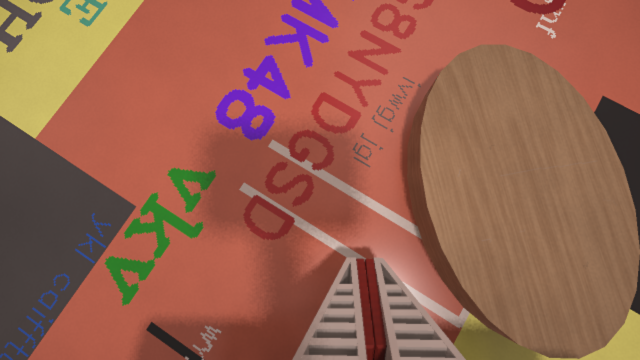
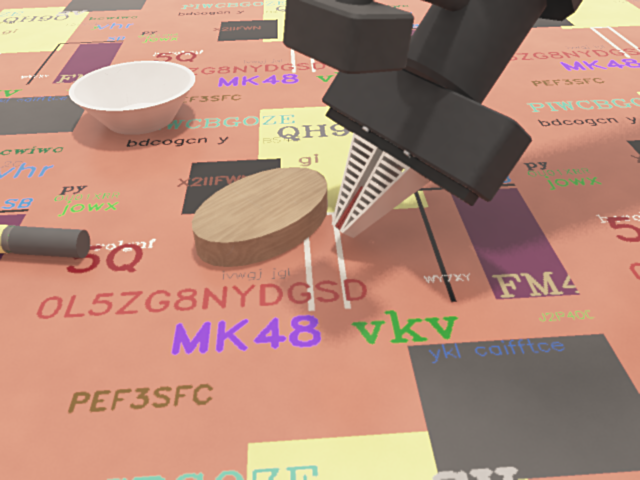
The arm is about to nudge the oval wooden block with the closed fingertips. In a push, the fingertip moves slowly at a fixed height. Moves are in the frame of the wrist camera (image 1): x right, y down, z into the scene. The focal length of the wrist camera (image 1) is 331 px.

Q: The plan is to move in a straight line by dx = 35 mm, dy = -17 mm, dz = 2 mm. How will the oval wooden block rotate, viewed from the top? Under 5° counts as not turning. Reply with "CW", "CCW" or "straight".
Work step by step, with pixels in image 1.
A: The push goes from (363, 270) to (478, 211).
In image 1, it goes mostly right.
The center of mass is at (509, 191). Projected to the push's height, it's at (516, 190).
The push's line passes through the center of mass.
Pushing right, through the center of mass, slides it with almost no turn.
Answer: straight
